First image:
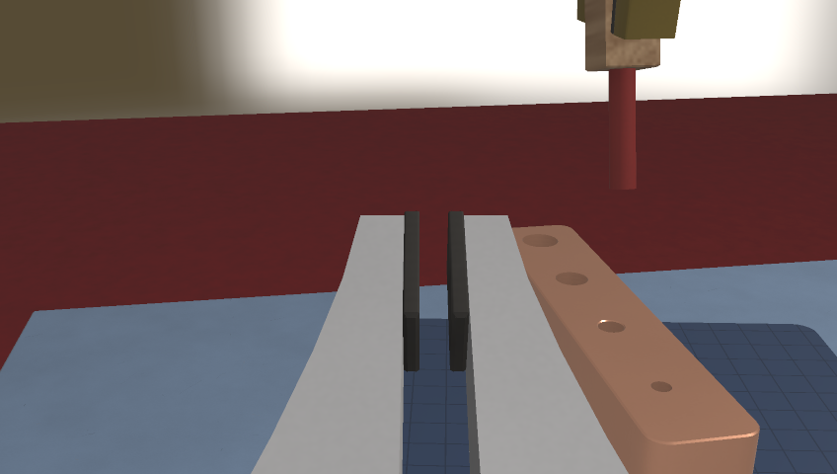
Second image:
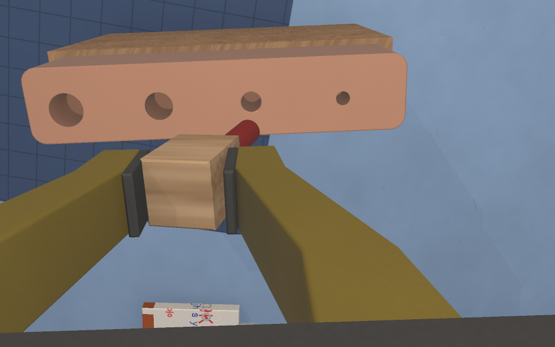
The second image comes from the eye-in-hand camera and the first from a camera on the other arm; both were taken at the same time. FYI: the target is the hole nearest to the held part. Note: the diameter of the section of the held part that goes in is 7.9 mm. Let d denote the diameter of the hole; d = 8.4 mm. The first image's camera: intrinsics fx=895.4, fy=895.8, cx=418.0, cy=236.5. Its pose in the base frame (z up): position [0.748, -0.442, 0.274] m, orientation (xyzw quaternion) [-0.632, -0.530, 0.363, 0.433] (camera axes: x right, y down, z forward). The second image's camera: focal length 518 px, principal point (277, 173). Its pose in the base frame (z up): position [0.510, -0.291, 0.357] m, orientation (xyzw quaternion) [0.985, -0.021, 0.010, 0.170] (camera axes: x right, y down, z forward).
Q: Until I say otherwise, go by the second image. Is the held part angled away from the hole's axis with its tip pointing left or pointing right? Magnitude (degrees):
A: 14° right
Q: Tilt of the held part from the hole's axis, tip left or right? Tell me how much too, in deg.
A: 14° right
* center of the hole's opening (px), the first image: (611, 326)
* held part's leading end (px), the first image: (622, 188)
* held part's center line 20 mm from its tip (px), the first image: (622, 122)
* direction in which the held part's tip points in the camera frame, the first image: [0.03, 0.99, 0.12]
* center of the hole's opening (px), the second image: (251, 102)
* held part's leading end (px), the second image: (248, 131)
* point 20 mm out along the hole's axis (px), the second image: (250, 113)
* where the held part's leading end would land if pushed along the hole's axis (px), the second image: (251, 102)
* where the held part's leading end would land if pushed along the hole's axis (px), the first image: (610, 326)
